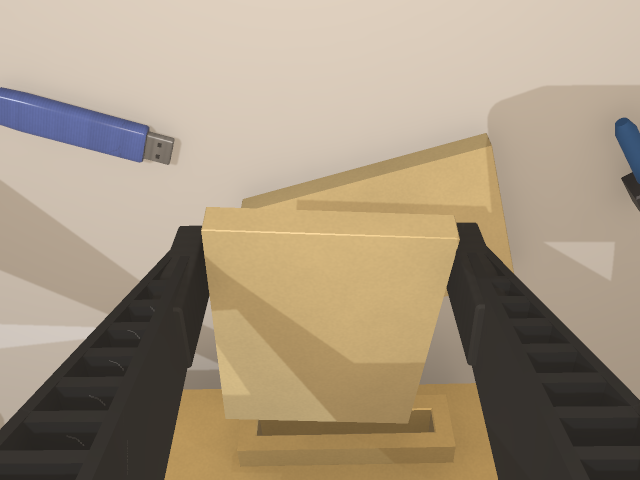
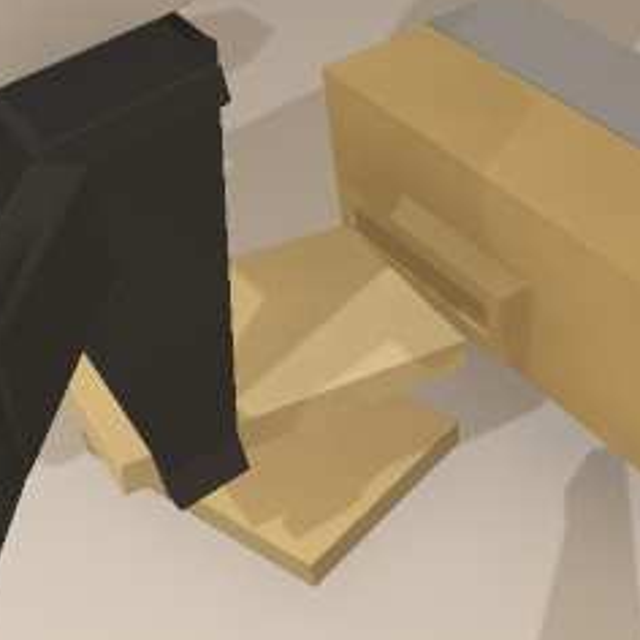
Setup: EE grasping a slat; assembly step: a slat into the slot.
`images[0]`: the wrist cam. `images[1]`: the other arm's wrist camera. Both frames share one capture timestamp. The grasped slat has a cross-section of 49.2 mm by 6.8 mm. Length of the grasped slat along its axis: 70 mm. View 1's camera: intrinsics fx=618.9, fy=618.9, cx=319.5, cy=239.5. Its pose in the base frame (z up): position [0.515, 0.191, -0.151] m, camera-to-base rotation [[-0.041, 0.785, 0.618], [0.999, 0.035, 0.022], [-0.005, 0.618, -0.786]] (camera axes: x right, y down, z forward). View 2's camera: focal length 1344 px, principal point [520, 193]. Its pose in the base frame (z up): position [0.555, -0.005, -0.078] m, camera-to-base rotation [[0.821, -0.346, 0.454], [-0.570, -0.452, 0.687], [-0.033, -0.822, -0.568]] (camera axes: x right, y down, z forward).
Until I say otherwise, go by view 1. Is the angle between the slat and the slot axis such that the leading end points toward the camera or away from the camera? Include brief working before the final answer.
Leading end at [317, 410]
50 mm back along its center line: [326, 290]
If it were straight, that would be at [307, 272]
The difference has a component of 17.4 px toward the camera
At about 3.04 px/mm, that's 17.4 / 3.04 = 5.7 mm
Its rear end leans asin(5.7 / 50) = 7° that way, so its leading end points away from the camera
Final answer: Away
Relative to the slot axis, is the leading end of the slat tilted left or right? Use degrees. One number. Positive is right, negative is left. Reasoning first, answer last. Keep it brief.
Leading end at [317, 410]
50 mm back along its center line: [326, 290]
If it were straight, that would be at [307, 272]
The difference has a component of 18.0 px right
At about 4.54 px/mm, that's 18.0 / 4.54 = 4.0 mm
Its rear end leans asin(4.0 / 50) = 5° that way, so its leading end points left
Final answer: -5
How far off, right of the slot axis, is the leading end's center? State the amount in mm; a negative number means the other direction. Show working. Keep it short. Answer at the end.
Leading end at [317, 410], slot at [344, 421]
Gap along the axis ≈ 8.6 mm
Pushed straight in, it lands at [318, 429]
Its miss has a component of 26.7 px left
Scale that way ≈ 3.53 px/mm
Offset = 26.7 / 3.53 = 7.6 mm
Final answer: -7.6
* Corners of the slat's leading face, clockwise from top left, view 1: [228, 396], [405, 401], [407, 423], [225, 419]
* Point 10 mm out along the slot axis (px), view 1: [344, 399]
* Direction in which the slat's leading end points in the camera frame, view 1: [-0.04, 0.71, 0.70]
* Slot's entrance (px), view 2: [416, 266]
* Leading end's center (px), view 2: [402, 291]
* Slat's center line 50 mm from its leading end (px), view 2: [178, 366]
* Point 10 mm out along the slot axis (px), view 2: [378, 285]
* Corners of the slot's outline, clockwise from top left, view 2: [351, 204], [485, 308], [487, 335], [354, 230]
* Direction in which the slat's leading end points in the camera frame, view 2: [0.82, -0.25, 0.51]
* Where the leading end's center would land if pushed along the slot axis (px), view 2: [435, 274]
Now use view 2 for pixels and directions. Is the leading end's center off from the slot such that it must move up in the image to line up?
Yes
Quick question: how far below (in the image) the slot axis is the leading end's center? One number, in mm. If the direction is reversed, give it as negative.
3.4
